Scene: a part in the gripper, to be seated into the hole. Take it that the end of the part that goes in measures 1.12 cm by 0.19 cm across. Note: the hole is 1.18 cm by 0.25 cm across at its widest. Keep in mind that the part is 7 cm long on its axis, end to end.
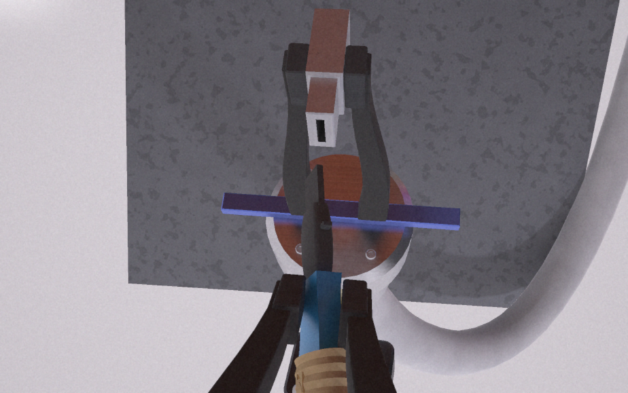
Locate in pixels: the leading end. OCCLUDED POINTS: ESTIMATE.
(313, 172)

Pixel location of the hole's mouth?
(321, 131)

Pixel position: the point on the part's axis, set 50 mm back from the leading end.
(320, 340)

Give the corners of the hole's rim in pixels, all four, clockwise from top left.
(315, 119), (324, 119), (326, 142), (317, 141)

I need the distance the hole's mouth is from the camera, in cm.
18.1 cm

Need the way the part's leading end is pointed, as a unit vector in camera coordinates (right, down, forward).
[-0.04, -0.90, 0.43]

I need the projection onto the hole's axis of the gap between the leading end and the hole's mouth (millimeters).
10.8 mm

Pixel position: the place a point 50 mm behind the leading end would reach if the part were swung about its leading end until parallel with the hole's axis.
(293, 337)

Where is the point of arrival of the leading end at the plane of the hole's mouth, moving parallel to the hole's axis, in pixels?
(317, 142)

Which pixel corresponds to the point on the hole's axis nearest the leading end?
(317, 161)

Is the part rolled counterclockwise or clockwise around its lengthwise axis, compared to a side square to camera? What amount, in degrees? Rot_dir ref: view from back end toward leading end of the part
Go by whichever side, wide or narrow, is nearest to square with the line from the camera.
Clockwise, 20 deg

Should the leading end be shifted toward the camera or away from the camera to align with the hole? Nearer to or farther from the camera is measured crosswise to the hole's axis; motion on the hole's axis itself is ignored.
Toward

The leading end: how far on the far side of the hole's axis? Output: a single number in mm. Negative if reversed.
6.6

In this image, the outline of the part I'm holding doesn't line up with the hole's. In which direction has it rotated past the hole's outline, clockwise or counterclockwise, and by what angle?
Clockwise, 23°.

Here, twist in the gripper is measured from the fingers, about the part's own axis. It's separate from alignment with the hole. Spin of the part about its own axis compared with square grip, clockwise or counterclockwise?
Clockwise

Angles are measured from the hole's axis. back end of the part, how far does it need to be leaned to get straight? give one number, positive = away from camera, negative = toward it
-2°

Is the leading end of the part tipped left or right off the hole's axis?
Left
